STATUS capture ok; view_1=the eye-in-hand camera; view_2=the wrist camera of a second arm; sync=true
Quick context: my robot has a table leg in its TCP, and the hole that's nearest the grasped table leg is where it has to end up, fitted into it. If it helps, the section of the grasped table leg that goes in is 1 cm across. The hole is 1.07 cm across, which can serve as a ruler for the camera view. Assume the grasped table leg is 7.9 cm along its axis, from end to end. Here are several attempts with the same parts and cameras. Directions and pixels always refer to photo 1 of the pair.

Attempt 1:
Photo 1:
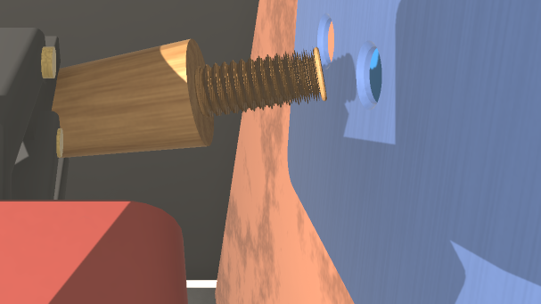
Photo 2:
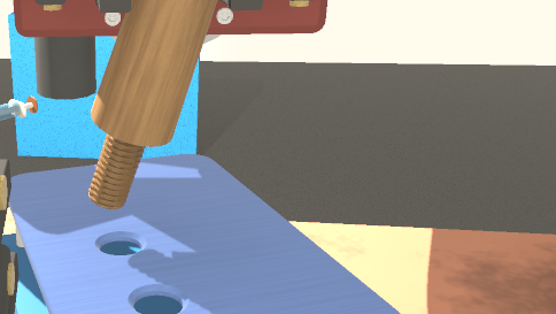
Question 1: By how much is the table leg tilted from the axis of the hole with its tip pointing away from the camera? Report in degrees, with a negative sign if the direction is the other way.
-18
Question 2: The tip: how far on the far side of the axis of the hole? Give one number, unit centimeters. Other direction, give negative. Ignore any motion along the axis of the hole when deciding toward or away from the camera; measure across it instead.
-0.58
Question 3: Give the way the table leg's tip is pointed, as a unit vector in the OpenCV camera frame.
[0.94, -0.16, -0.30]

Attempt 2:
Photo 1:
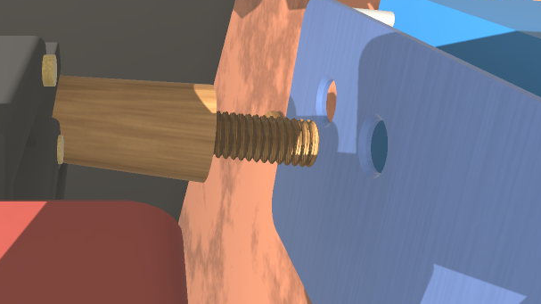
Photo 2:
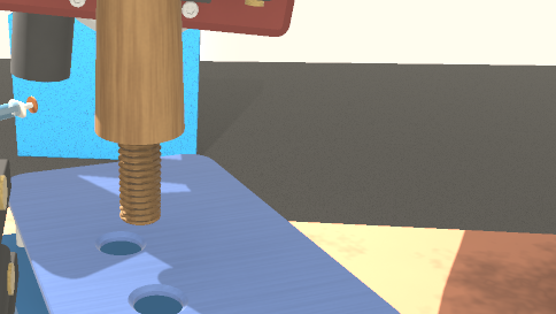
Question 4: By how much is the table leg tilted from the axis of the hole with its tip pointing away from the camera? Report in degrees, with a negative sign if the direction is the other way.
-1
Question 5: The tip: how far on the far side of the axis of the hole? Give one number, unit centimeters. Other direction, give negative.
0.70
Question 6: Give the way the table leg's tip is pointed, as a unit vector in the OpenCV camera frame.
[0.99, 0.11, 0.05]

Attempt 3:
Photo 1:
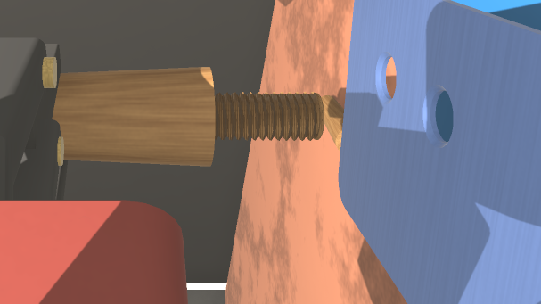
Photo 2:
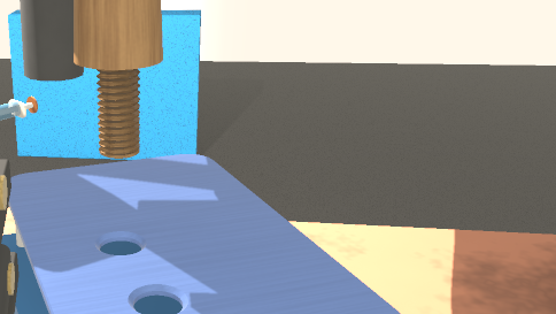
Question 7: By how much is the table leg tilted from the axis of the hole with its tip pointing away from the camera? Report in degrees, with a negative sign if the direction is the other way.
0
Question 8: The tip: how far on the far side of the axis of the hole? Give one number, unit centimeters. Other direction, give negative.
0.00
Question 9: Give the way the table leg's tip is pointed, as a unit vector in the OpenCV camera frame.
[1.00, 0.00, 0.00]

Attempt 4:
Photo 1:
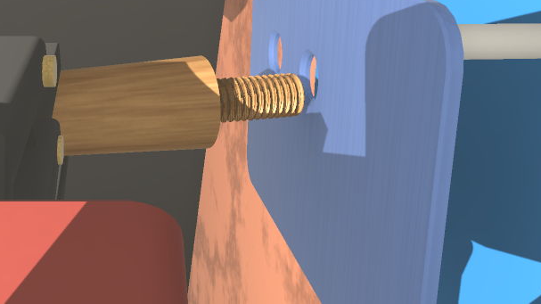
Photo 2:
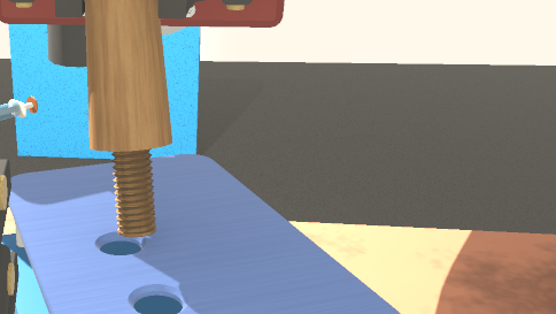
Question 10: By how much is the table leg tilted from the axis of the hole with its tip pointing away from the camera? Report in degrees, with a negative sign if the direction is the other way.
11
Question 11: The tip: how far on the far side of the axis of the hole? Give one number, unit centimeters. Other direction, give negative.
0.17
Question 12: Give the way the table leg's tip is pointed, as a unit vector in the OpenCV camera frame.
[0.97, -0.06, 0.25]
